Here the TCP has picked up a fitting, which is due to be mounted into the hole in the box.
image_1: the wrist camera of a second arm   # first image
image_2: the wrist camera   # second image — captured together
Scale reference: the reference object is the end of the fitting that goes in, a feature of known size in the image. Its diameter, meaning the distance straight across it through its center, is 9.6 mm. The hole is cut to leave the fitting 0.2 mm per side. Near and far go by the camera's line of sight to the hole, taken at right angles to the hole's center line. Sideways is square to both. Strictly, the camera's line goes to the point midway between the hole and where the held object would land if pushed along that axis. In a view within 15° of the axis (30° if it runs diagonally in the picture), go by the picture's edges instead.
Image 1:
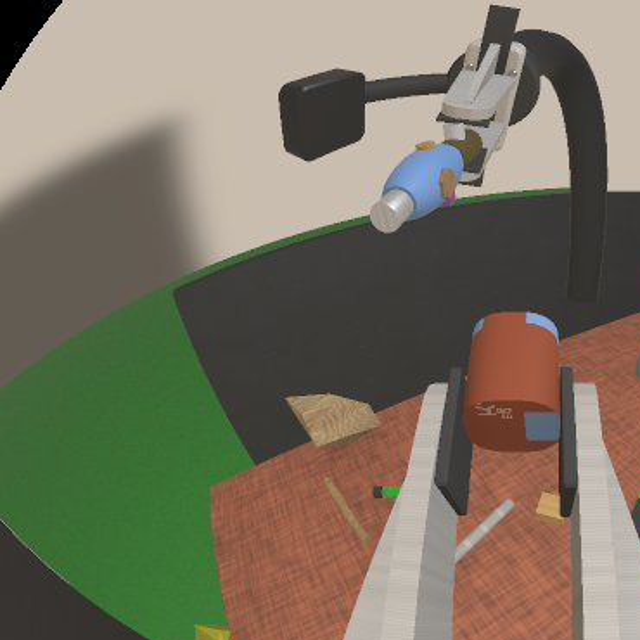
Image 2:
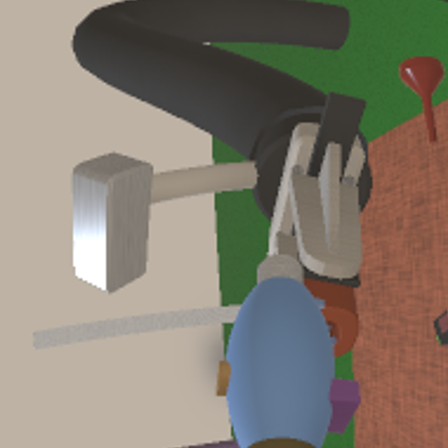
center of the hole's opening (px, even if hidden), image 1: (517, 344)
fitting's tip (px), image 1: (384, 218)
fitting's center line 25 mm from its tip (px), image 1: (422, 181)
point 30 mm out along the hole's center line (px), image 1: (522, 267)
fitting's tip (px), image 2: (280, 270)
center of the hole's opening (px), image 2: (324, 334)
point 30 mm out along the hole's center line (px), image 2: (329, 403)
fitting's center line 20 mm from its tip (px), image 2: (280, 338)
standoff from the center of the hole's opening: 29.2 mm
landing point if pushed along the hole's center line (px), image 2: (282, 215)
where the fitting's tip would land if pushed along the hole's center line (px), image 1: (346, 289)
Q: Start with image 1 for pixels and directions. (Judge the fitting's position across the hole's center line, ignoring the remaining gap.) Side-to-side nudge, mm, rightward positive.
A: 41.5 mm
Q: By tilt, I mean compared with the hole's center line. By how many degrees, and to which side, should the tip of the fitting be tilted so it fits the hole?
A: 11° to the right
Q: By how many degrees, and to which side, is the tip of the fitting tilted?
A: 11° to the left
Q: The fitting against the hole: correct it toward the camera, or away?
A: away
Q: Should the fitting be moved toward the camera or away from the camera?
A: away from the camera
